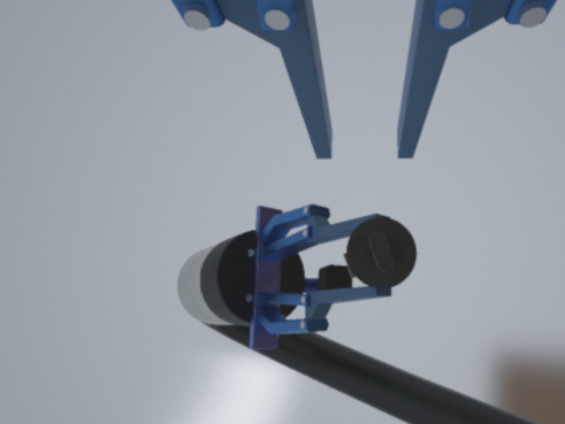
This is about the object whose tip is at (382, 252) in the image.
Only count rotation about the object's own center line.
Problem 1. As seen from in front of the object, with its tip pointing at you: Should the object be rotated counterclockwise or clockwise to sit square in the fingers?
clockwise
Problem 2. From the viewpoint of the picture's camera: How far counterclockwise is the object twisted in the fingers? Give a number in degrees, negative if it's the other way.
19.9
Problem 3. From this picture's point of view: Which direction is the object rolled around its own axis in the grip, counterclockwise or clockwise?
counterclockwise
